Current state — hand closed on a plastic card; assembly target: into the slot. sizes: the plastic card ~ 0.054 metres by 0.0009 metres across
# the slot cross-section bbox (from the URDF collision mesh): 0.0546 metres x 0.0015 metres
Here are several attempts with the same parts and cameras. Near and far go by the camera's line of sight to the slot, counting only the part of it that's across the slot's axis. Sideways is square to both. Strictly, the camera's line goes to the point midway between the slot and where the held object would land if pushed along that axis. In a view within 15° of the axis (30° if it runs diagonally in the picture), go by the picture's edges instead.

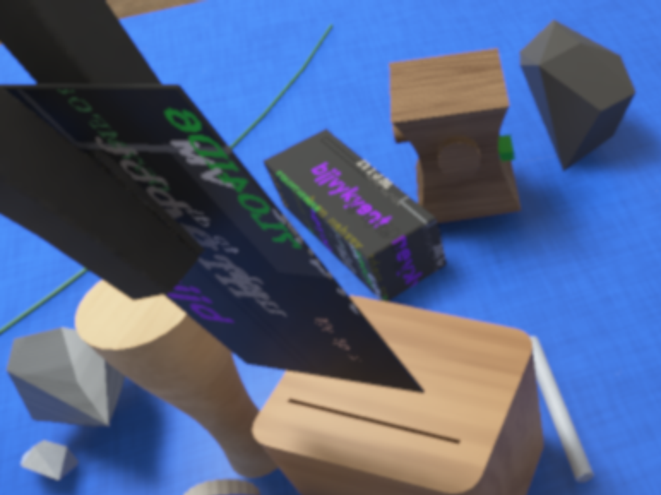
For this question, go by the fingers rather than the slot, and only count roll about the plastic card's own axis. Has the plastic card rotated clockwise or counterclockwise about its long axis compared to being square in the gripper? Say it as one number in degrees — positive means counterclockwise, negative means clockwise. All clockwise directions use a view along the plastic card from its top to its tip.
-0.6
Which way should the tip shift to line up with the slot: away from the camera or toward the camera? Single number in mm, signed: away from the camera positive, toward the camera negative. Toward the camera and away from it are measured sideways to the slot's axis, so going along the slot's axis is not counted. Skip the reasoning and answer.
0
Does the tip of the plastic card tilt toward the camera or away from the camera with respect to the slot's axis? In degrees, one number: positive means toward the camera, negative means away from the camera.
-0.4
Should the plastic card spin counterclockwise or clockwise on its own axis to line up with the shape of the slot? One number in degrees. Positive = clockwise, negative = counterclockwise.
0.0
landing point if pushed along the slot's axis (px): [358, 427]

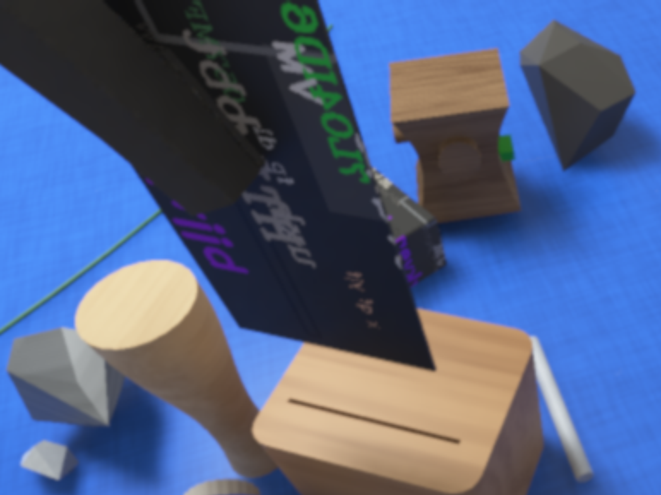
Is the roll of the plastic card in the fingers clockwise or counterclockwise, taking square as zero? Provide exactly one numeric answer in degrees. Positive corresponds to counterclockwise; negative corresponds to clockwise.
0.0
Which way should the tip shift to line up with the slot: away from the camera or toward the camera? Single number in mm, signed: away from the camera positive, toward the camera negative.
0
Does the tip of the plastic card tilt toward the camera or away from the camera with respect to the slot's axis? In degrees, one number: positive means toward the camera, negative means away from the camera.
0.0
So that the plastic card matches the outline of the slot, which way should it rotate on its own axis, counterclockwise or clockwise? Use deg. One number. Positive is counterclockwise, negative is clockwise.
0.0
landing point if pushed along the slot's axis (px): [371, 420]

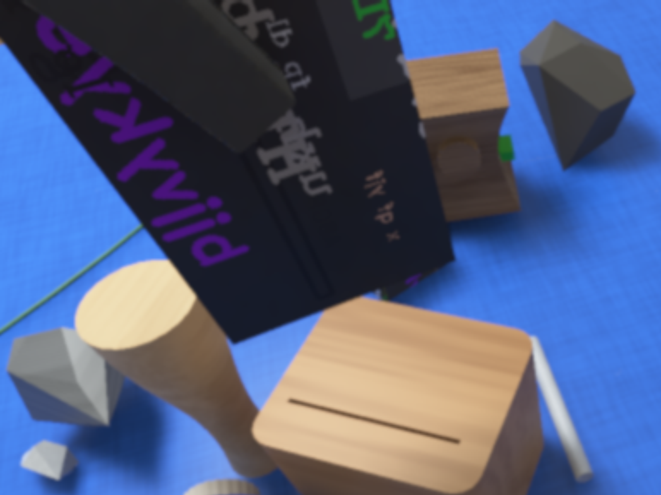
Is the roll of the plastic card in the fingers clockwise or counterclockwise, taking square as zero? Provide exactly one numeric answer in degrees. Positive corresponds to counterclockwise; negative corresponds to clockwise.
0.0
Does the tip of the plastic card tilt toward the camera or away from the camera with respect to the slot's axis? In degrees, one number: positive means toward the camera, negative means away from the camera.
-1.2
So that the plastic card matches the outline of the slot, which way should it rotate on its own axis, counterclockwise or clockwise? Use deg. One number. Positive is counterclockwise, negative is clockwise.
-42.1
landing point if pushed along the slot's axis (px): [396, 410]

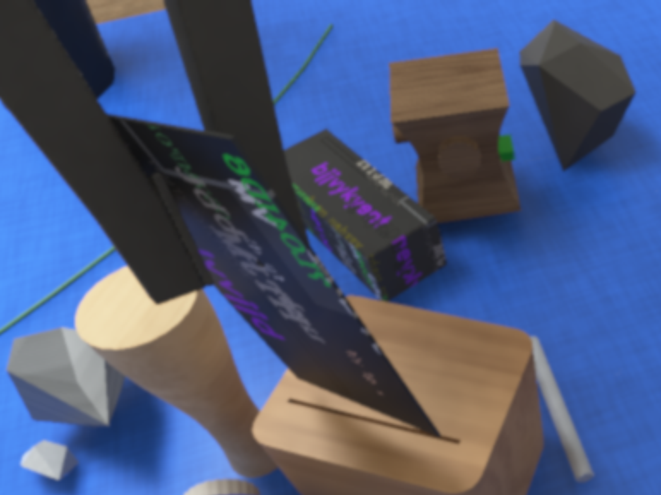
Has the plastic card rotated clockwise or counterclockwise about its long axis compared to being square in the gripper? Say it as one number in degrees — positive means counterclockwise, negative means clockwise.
19.7
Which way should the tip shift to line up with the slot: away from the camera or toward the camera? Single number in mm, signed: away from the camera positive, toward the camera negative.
3
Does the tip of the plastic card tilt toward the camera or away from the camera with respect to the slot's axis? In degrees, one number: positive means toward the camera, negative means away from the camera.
6.8
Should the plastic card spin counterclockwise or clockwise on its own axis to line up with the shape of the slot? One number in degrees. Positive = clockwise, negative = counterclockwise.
-13.2
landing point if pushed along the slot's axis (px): [375, 426]

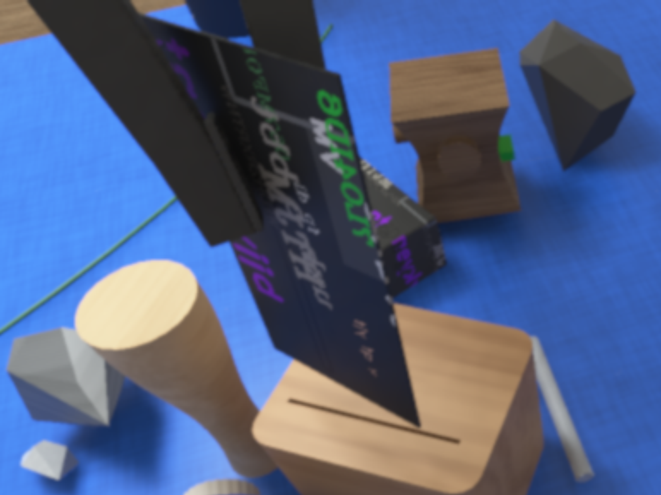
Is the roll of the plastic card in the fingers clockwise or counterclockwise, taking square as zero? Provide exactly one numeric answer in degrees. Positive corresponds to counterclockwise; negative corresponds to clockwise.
31.9
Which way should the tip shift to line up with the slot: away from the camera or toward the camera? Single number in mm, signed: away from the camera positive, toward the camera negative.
-3
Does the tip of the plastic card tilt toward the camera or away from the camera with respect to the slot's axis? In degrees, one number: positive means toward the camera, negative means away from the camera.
6.1
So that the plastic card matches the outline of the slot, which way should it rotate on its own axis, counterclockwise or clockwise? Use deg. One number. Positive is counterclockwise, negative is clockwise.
16.3
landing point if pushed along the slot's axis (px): [360, 417]

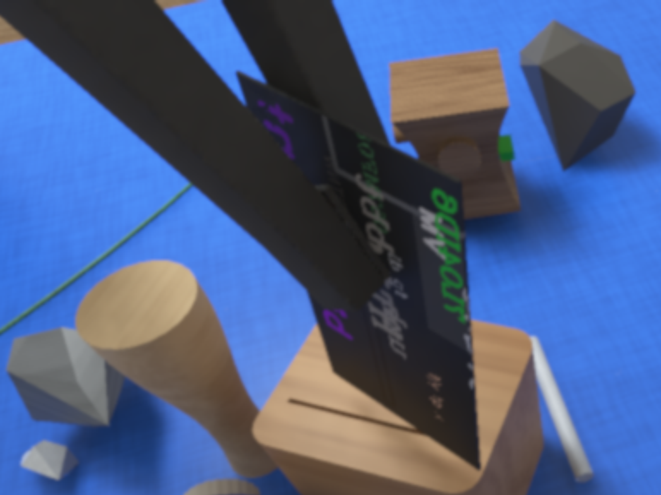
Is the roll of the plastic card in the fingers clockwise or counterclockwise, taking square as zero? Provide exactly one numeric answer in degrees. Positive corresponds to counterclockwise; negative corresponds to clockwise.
-5.4
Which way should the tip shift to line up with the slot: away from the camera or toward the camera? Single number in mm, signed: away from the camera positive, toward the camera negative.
9
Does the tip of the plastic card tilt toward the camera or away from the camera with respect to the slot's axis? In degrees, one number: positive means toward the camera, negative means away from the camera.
0.8
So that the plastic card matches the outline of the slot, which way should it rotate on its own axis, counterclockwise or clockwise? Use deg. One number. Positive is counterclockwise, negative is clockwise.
18.9
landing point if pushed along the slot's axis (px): [409, 432]

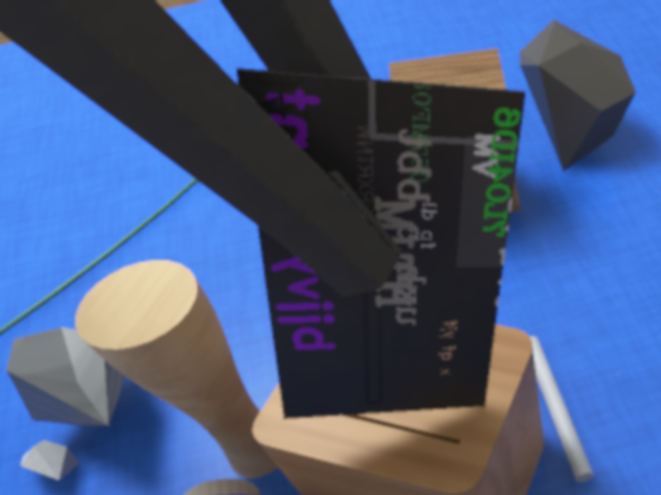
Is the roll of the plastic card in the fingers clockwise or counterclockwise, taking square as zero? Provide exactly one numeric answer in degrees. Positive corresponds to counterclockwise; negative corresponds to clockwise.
30.8
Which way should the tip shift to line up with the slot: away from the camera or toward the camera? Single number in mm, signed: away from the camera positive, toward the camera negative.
5
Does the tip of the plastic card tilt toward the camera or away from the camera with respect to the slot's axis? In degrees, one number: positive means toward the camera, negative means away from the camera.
7.5
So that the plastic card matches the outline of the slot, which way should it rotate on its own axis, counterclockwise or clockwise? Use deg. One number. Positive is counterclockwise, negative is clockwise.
-31.9
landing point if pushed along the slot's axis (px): [395, 426]

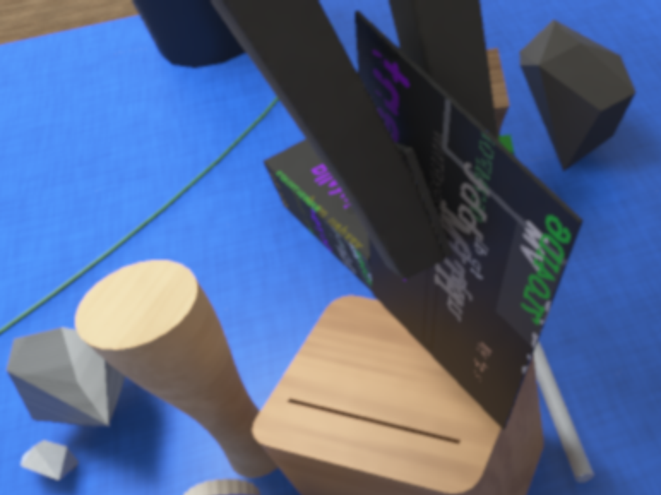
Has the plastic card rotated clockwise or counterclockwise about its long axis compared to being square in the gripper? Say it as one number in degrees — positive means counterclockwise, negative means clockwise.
11.7
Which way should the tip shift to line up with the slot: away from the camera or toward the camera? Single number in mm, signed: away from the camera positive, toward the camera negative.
-1
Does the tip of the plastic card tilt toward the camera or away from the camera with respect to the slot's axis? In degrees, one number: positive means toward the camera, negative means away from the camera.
-14.5
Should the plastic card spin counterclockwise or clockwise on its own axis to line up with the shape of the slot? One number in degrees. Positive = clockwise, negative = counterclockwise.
-27.1
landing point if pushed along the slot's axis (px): [446, 389]
